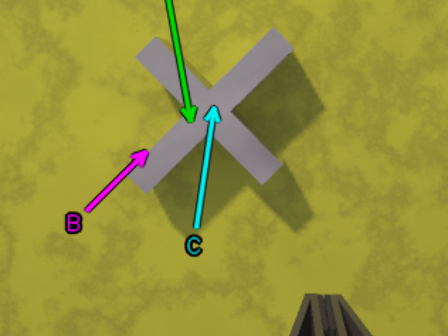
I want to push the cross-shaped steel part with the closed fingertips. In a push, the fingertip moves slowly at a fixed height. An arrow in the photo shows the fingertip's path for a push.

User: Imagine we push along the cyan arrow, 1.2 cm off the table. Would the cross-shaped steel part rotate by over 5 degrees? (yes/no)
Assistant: no
